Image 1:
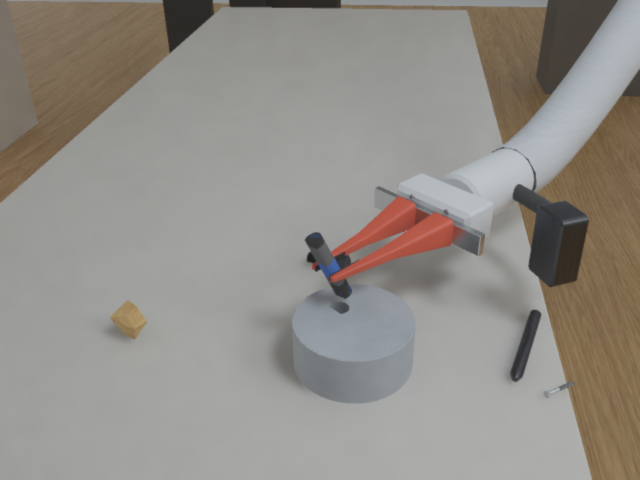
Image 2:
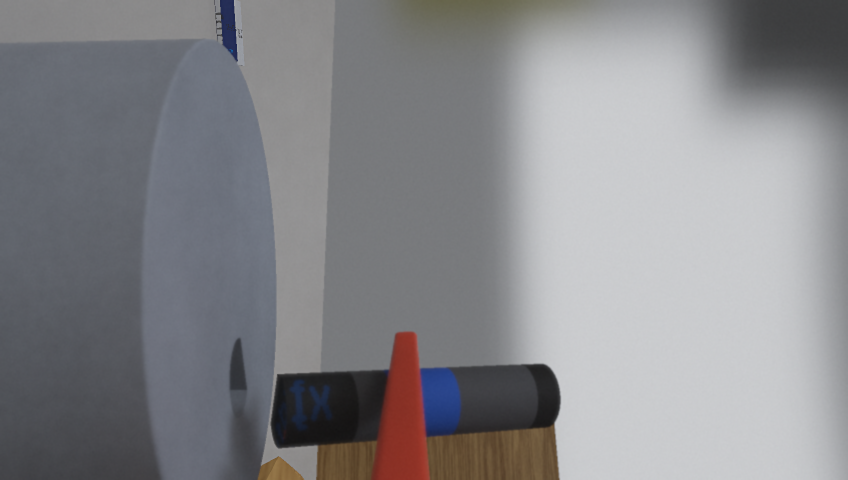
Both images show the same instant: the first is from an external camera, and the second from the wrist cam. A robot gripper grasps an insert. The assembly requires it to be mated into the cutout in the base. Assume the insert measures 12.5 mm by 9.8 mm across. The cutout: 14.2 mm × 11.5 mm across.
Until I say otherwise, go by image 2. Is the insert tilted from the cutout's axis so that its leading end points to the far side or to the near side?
Near side
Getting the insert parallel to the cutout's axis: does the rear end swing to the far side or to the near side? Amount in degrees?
23.6° to the near side
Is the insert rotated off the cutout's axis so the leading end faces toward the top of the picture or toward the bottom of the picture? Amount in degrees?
1.7° down
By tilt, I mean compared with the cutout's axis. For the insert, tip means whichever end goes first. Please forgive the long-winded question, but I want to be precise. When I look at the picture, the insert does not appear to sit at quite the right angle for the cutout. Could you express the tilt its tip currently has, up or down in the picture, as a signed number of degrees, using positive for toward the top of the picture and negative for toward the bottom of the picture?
-1.7°
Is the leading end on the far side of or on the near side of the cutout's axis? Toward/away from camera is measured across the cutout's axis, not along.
Near side
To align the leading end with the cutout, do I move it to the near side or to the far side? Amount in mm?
4.0 mm to the far side
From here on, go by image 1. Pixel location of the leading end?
[343, 293]
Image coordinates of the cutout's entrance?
[339, 307]
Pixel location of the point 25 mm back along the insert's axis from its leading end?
[329, 268]
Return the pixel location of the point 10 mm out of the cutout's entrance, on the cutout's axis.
[339, 296]
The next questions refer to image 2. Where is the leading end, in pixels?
[277, 410]
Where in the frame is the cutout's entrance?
[239, 377]
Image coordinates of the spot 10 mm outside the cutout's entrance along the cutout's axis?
[295, 376]
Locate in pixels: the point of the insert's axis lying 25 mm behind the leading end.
[411, 403]
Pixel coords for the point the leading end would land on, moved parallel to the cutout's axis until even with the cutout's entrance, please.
[232, 411]
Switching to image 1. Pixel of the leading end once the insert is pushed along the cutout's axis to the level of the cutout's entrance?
[343, 302]
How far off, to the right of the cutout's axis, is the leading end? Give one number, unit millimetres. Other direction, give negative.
3.0
